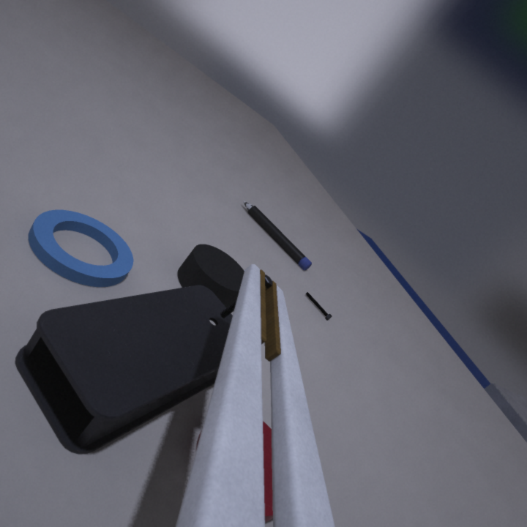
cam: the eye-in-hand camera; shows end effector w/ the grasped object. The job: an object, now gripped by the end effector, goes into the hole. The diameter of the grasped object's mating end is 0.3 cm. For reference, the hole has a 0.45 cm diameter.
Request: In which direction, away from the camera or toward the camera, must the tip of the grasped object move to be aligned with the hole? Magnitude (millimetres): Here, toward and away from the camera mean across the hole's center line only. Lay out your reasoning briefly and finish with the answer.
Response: Tip at x=222, y=315, hole at x=213, y=321
Gap along the axis ≈ 6.3 mm
Pushed straight in, it lands at x=214, y=325
Its miss has a component of 2.7 px toward the camera
Scale that way ≈ 1.27 px/mm
Offset = 2.7 / 1.27 = 2.1 mm
Answer: away, 2.1 mm
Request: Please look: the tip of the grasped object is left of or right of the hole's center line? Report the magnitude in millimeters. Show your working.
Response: Tip at x=222, y=315, hole at x=213, y=321
Gap along the axis ≈ 6.3 mm
Pushed straight in, it lands at x=214, y=325
Its miss has a component of 2.8 px right
Scale that way ≈ 2.32 px/mm
Offset = 2.8 / 2.32 = 1.2 mm
Answer: right, 1.2 mm
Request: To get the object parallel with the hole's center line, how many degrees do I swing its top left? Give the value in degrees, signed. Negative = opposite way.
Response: 11
